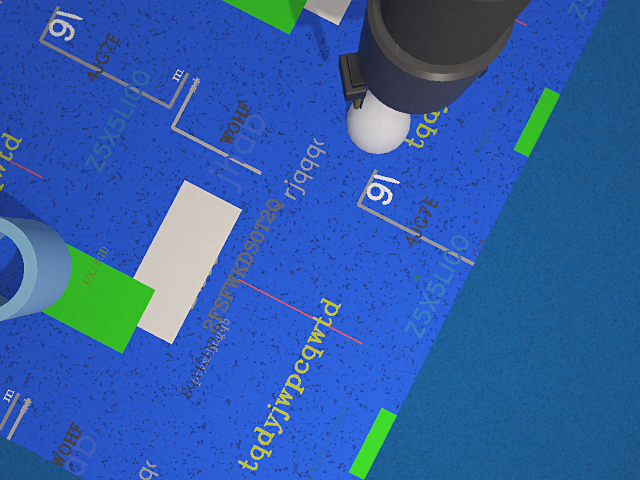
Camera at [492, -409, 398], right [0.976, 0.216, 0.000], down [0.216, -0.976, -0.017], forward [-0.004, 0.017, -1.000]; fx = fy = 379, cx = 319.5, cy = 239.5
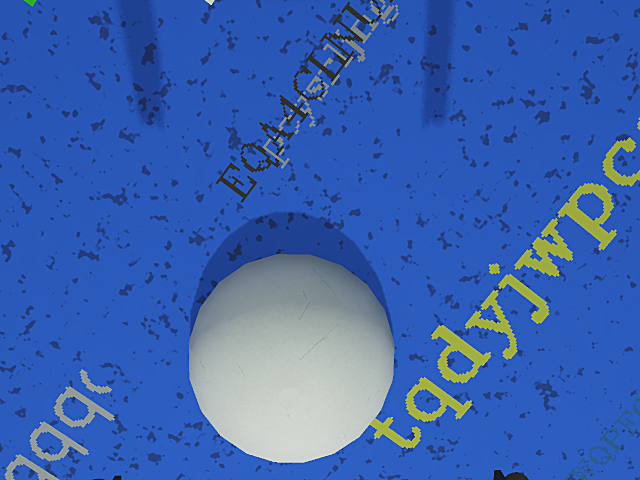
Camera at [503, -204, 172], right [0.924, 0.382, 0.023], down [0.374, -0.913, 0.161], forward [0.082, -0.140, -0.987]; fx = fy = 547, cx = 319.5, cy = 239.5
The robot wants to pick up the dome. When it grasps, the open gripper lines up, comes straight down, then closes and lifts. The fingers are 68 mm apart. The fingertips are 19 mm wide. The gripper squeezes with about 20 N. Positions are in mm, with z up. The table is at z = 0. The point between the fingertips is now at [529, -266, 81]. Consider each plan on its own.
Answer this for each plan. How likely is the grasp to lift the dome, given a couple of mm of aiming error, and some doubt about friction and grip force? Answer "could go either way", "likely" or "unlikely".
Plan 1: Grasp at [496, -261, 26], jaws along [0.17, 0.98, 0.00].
unlikely
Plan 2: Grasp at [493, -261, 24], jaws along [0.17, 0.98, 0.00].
unlikely
